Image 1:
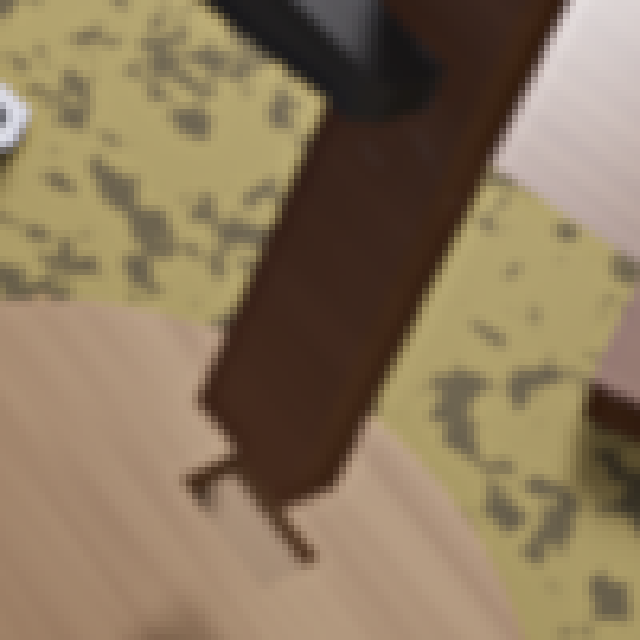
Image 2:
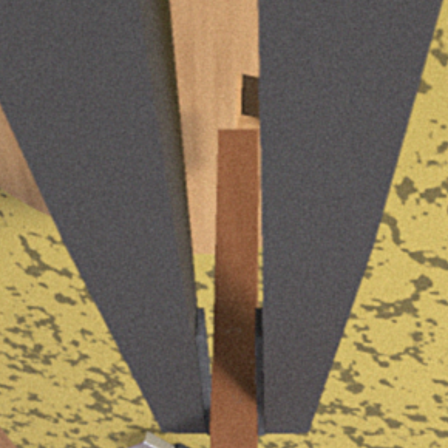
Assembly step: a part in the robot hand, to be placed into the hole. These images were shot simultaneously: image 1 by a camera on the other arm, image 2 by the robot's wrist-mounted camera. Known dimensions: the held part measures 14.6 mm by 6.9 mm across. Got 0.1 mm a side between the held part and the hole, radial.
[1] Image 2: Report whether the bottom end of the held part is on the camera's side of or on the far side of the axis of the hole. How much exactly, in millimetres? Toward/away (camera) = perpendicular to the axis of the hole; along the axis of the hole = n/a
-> 0 mm

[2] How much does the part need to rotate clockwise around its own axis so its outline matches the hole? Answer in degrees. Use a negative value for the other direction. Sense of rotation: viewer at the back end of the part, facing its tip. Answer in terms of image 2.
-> 2.2

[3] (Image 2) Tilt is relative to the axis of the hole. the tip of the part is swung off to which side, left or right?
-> left

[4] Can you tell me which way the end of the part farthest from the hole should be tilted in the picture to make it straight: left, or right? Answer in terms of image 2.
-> Left

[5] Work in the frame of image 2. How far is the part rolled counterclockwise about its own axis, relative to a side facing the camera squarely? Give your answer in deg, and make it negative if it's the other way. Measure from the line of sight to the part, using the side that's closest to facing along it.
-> 2.1
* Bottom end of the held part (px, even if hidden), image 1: [261, 450]
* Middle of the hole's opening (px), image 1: [249, 518]
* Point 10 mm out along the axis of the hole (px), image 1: [260, 459]
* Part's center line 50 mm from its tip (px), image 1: [436, 70]
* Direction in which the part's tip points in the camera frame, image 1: [-0.27, 0.80, 0.54]
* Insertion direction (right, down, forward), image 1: [-0.06, 0.76, 0.65]
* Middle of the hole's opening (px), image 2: [254, 106]
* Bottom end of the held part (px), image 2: [239, 154]
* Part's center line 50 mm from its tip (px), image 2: [235, 405]
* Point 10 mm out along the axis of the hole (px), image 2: [241, 148]
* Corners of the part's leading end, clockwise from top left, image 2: [222, 128], [254, 128], [255, 178], [225, 178]
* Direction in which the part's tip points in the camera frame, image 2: [0.00, -0.91, 0.42]
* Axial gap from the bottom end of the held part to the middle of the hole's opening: 11 mm
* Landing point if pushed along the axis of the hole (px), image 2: [254, 106]
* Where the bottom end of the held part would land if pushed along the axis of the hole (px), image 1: [249, 518]
